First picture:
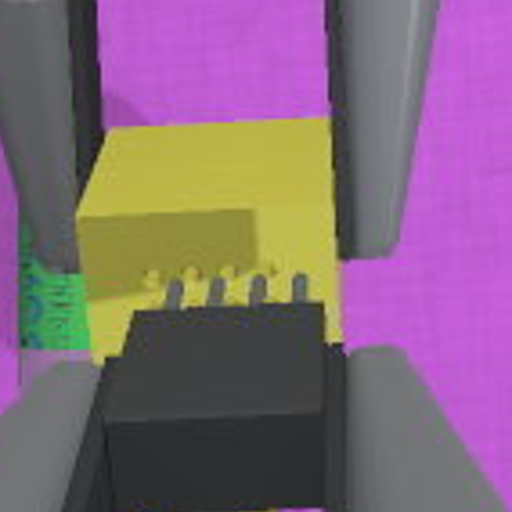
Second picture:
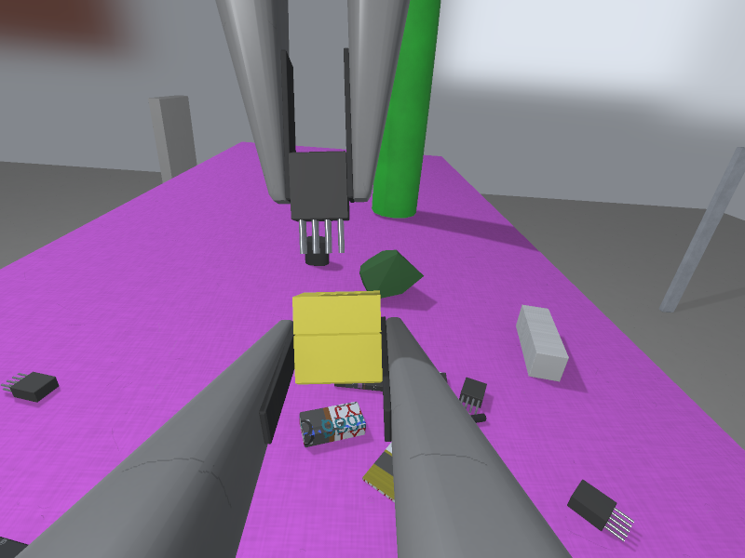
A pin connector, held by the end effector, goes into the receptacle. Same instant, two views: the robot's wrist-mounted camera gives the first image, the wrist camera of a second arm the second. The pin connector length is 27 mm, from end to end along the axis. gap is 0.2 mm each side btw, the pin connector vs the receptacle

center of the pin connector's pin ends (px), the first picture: (240, 301)
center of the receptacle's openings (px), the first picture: (211, 291)
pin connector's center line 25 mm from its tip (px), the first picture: (218, 453)
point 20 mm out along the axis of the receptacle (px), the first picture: (192, 402)
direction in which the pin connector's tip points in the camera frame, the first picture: [-0.01, -0.34, 0.94]
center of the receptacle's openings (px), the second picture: (339, 293)
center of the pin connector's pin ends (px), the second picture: (322, 253)
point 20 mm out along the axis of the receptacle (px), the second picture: (337, 224)
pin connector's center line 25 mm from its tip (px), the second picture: (319, 161)
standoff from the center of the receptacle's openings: 11.6 mm
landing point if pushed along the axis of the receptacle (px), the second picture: (323, 295)
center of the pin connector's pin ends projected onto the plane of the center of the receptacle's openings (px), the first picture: (247, 243)
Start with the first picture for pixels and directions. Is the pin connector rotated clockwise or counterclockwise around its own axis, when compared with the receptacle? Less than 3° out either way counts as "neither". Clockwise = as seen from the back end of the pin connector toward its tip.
neither
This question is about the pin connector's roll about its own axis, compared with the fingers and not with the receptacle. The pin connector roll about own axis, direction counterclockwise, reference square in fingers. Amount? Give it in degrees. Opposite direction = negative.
0
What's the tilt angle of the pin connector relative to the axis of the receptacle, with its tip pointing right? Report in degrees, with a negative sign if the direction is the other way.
+1
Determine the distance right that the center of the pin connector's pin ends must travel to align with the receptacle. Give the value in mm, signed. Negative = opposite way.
-2.7
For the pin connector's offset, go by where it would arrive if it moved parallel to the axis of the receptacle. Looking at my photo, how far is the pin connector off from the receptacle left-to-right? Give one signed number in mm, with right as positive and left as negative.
+2.7 mm
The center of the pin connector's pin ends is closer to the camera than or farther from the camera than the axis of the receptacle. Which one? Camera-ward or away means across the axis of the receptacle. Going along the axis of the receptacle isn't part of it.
closer
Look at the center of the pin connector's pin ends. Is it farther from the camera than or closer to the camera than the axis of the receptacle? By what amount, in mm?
closer, 5.4 mm
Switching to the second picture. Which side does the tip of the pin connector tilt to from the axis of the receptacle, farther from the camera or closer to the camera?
farther
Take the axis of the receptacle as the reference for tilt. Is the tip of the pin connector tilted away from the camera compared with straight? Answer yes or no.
yes
